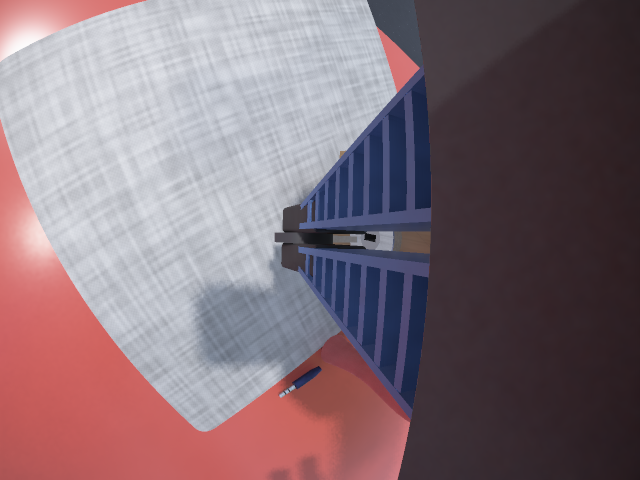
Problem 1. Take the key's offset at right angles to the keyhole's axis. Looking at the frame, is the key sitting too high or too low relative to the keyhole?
Too low

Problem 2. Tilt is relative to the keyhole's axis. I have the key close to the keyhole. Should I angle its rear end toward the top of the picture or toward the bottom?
Bottom

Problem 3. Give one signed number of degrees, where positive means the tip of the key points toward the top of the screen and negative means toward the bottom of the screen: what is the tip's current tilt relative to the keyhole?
-2

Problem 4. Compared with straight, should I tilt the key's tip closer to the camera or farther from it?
Closer to the camera.

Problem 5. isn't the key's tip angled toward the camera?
no

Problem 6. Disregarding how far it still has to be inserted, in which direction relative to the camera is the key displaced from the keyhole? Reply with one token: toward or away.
toward
